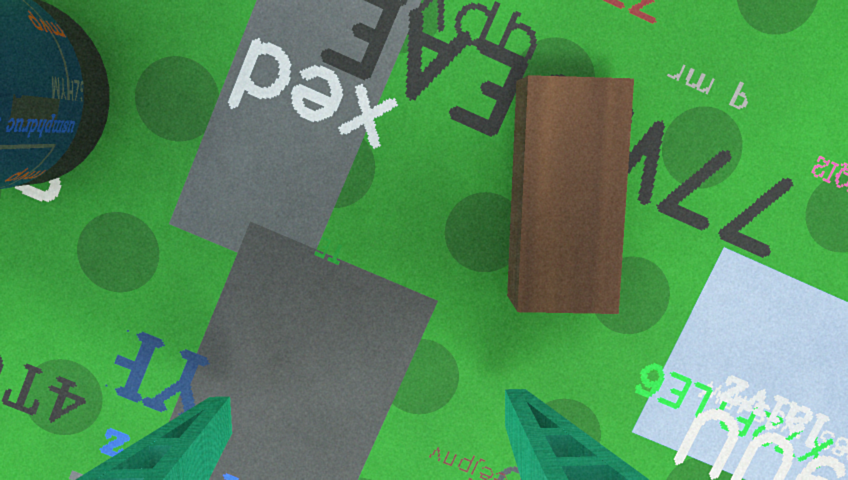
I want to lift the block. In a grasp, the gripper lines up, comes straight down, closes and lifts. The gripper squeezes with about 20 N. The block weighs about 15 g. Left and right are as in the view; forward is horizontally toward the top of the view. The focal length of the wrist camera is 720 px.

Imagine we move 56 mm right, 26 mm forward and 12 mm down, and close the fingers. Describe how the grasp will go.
It's held firmly, and lifts cleanly.
